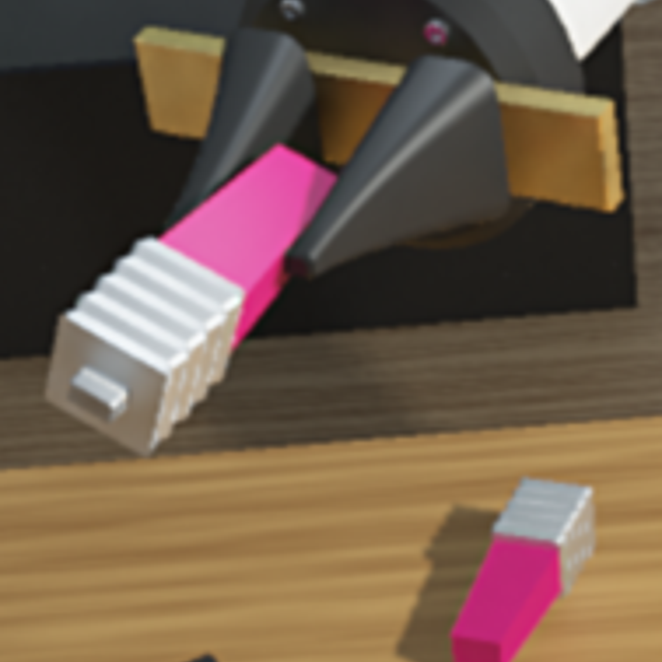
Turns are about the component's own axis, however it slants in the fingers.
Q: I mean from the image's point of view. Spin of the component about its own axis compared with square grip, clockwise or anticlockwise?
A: Clockwise
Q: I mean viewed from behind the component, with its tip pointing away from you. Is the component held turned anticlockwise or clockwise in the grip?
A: Anticlockwise
